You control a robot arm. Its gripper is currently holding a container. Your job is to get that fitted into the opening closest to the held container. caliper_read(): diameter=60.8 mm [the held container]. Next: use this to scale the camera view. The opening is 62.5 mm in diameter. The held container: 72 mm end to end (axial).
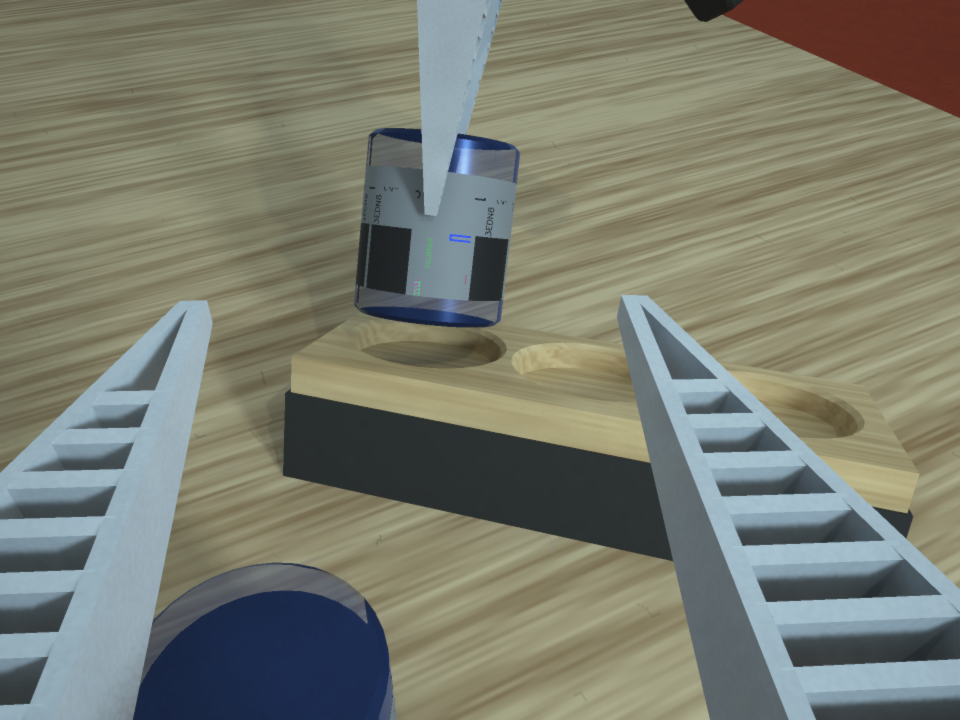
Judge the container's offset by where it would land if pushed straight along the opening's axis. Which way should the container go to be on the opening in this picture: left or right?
right
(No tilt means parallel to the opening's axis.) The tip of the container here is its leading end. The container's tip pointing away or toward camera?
toward
